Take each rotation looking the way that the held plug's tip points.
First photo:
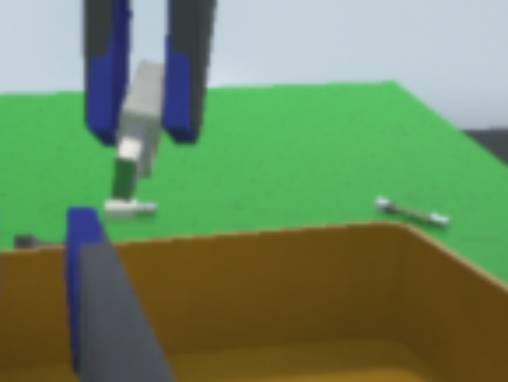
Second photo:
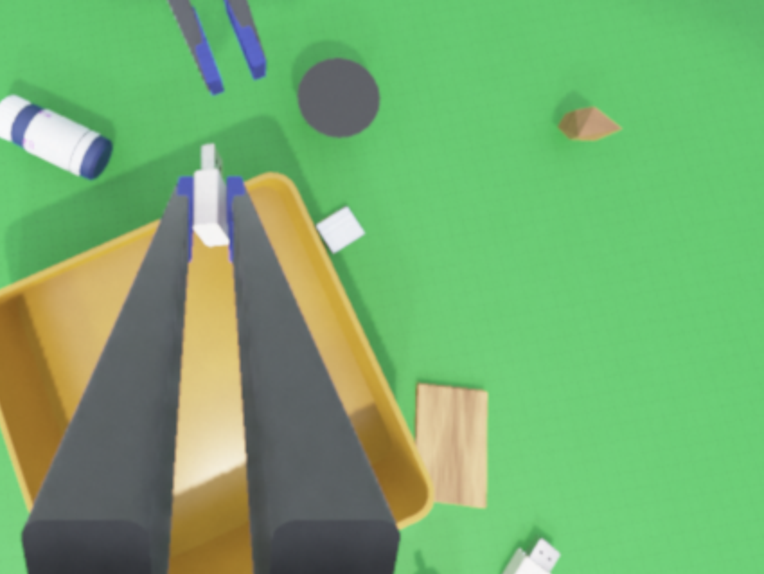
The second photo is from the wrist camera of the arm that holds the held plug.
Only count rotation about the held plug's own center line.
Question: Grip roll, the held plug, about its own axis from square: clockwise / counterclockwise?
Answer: Counterclockwise
